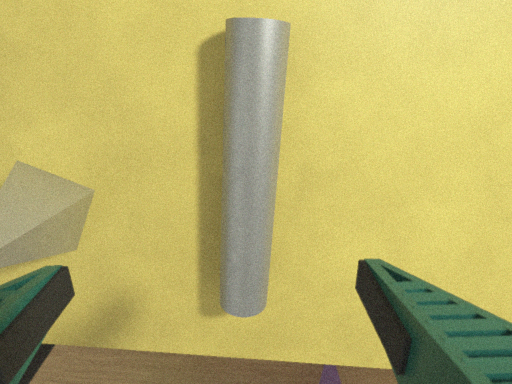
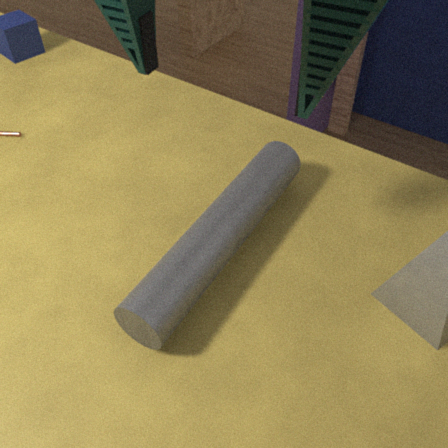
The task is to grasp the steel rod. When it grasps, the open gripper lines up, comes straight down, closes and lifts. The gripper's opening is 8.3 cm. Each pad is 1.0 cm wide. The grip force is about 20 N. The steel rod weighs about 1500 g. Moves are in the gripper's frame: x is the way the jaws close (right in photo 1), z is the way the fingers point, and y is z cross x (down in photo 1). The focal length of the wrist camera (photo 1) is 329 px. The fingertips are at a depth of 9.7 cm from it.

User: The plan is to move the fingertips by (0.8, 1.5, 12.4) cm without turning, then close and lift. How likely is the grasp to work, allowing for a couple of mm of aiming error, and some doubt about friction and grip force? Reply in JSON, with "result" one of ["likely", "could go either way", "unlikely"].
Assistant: {"result": "could go either way"}

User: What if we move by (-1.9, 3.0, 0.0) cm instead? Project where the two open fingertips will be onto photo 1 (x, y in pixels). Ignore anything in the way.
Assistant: (31, 359) and (288, 351)

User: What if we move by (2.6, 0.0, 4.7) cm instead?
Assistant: (189, 211) and (382, 207)
